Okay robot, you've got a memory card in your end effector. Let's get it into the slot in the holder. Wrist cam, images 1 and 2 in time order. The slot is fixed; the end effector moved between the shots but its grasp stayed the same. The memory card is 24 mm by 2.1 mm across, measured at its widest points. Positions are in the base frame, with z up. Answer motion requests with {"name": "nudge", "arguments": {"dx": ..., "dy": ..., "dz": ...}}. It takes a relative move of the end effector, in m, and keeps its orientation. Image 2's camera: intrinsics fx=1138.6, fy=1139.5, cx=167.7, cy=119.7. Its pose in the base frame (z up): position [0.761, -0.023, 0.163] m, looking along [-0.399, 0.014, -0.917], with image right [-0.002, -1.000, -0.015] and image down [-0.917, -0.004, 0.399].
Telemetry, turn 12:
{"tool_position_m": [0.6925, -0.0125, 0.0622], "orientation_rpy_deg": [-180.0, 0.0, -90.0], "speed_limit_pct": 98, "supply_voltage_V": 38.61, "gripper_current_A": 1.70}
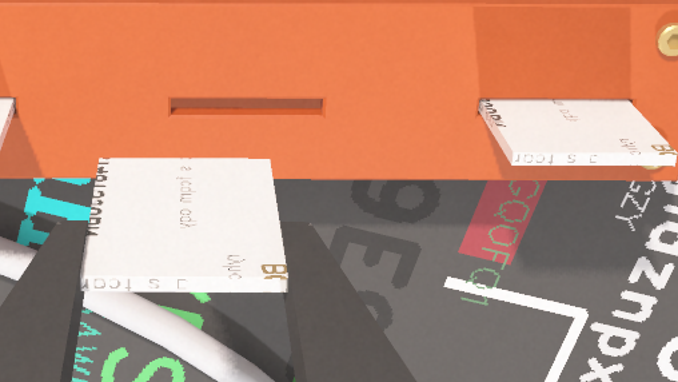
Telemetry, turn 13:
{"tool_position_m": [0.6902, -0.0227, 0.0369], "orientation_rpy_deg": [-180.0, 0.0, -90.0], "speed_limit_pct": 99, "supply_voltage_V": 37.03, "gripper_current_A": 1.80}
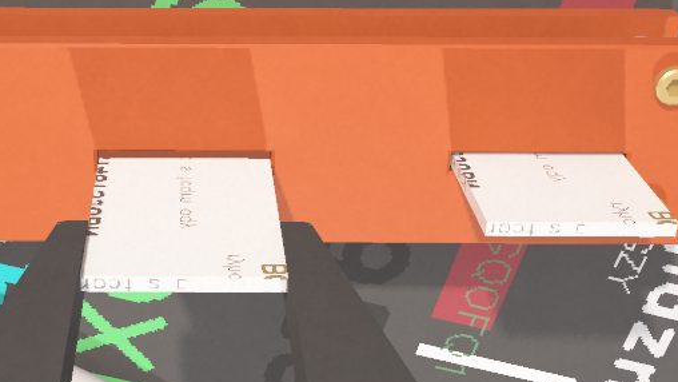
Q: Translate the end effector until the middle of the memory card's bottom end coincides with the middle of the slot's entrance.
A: {"name": "nudge", "arguments": {"dx": -0.0003, "dy": 0.0000, "dz": -0.0012}}
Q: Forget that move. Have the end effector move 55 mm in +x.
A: {"name": "nudge", "arguments": {"dx": 0.0550, "dy": 0.0000, "dz": 0.0000}}
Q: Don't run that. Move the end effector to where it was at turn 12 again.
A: {"name": "nudge", "arguments": {"dx": 0.0023, "dy": 0.0102, "dz": 0.0253}}
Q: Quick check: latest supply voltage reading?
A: 37.03 V
